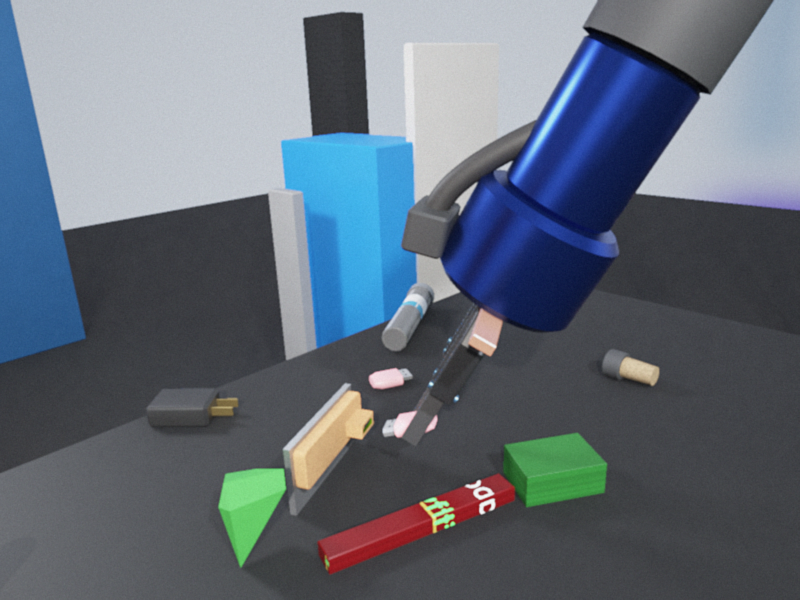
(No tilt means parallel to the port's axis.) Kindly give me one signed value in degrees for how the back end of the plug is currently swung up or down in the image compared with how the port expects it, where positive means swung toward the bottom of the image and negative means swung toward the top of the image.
-17°

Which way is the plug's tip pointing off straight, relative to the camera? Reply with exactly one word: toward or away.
away

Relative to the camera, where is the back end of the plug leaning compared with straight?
Toward the camera
